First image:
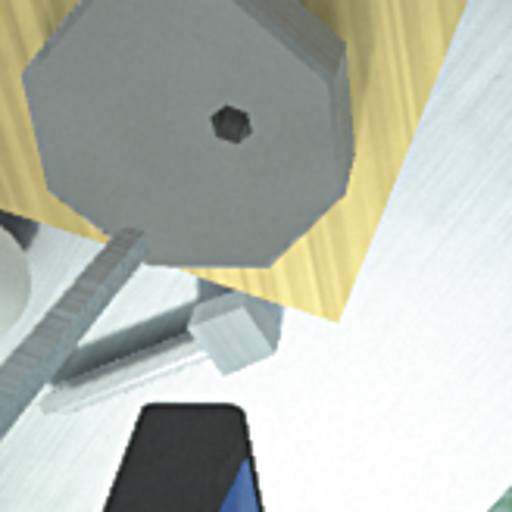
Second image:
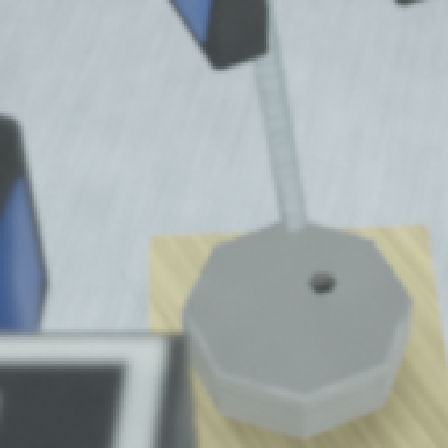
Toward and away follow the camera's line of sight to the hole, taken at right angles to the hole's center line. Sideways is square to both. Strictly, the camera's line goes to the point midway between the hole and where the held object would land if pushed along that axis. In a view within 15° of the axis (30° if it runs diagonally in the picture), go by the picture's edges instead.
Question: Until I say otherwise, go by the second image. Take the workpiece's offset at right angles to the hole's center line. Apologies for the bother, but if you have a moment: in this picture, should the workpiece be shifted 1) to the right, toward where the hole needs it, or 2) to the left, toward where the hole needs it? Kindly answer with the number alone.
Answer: 1

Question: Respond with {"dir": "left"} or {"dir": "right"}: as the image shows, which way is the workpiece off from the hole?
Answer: {"dir": "left"}

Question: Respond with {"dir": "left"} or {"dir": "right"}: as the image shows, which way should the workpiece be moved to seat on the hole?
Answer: {"dir": "right"}

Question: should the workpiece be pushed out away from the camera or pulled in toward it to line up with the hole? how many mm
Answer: pushed out away from the camera, 5.6 mm

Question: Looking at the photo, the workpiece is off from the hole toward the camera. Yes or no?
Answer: Yes

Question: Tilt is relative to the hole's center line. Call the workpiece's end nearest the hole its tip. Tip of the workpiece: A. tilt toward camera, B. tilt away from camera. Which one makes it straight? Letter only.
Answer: B

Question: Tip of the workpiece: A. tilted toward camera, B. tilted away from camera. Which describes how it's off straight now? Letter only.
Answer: A

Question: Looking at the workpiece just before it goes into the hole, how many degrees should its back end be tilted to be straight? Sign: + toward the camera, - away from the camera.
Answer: +3°

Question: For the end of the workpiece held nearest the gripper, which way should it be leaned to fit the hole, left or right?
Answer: right

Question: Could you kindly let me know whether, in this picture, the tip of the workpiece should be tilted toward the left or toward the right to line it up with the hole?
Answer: The tip should be tilted toward the left.
